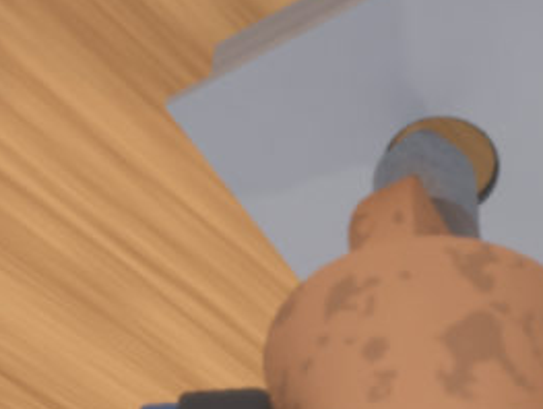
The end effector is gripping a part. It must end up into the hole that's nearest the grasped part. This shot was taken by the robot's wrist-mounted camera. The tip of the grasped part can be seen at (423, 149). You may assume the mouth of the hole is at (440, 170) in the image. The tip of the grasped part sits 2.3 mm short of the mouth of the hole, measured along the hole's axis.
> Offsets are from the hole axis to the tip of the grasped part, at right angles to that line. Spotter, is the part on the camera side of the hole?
Yes
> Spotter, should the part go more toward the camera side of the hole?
No
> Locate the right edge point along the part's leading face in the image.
(445, 148)
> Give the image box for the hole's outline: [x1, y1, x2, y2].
[385, 120, 495, 215]
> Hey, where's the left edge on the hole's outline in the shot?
(385, 172)
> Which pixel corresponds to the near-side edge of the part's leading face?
(422, 129)
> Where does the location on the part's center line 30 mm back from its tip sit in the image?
(430, 358)
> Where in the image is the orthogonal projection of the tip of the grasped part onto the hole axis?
(441, 183)
